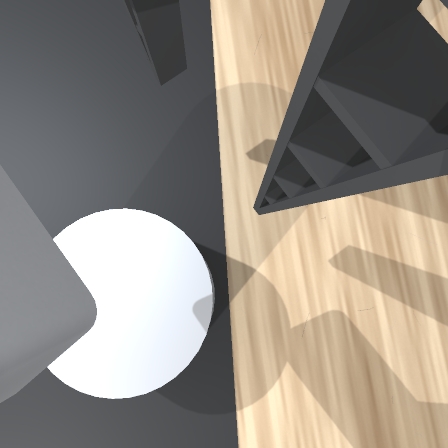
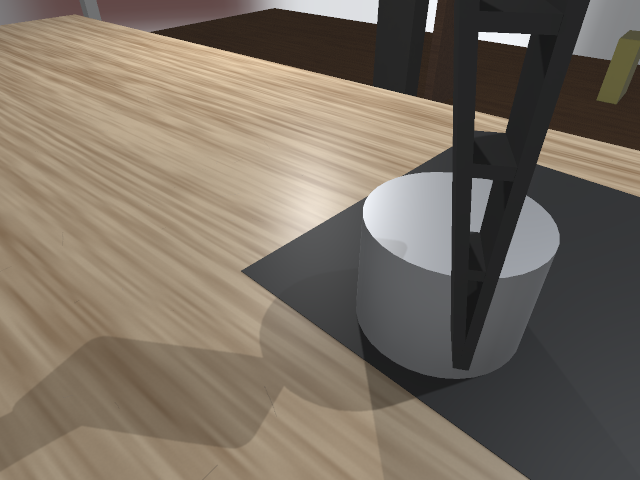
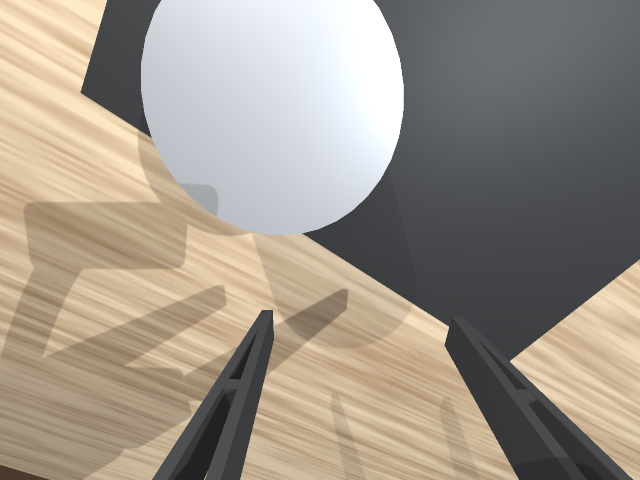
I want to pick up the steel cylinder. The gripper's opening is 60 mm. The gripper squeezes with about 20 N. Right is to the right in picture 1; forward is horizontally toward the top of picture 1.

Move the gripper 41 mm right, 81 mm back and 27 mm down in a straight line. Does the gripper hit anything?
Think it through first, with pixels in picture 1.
Path of the gripper's tip: (219, 136) to (317, 344)
Height above the table: 52 mm to 25 mm
Nothing is in the way.
Answer: No
